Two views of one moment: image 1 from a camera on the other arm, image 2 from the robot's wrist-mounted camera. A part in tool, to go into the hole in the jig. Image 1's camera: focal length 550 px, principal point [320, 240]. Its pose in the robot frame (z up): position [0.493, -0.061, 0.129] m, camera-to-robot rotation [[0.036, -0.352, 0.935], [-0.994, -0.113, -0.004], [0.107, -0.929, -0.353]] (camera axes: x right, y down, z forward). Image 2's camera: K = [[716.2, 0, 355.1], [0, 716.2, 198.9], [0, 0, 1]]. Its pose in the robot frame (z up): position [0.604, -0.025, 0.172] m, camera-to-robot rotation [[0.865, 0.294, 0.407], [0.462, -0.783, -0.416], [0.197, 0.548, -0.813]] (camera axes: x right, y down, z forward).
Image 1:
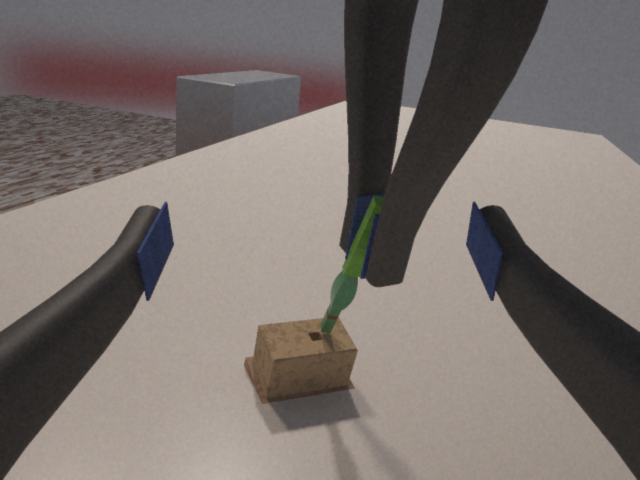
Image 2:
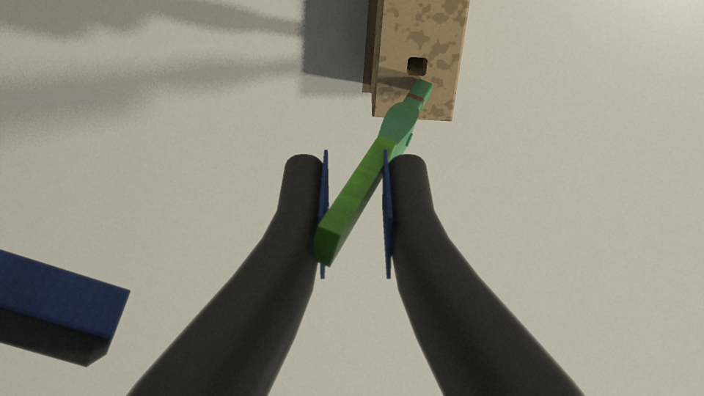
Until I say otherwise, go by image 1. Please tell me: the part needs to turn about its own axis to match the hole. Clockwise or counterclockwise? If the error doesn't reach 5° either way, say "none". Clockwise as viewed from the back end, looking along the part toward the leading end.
counterclockwise
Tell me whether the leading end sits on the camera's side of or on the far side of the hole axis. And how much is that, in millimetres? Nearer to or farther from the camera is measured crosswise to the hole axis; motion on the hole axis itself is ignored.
4 mm to the far side
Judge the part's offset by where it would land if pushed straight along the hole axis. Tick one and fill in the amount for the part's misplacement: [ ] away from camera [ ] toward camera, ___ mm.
Away from camera, 4 mm
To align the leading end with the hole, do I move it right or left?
left
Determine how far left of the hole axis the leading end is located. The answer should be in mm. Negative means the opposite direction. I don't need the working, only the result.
-3
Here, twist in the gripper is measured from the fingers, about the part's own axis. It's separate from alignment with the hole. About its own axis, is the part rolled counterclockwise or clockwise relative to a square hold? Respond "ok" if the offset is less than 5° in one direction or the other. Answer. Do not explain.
clockwise
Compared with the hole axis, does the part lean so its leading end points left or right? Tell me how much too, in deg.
6° left
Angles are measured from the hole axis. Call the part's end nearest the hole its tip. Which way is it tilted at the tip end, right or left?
left
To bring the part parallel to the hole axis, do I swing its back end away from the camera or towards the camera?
away
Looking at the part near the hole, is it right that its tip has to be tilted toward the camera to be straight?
Yes
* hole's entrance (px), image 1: [315, 336]
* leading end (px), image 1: [325, 328]
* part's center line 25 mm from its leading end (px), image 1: [343, 291]
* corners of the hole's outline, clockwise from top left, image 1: [307, 332], [318, 331], [323, 339], [311, 341]
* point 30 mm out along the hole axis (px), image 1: [330, 272]
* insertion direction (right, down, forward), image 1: [-0.18, 0.84, 0.52]
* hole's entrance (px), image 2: [416, 66]
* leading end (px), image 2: [423, 88]
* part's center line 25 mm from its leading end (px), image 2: [397, 129]
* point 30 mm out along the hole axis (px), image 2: [426, 126]
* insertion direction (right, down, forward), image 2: [0.01, -0.55, 0.84]
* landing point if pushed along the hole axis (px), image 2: [422, 85]
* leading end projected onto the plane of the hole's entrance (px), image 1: [324, 331]
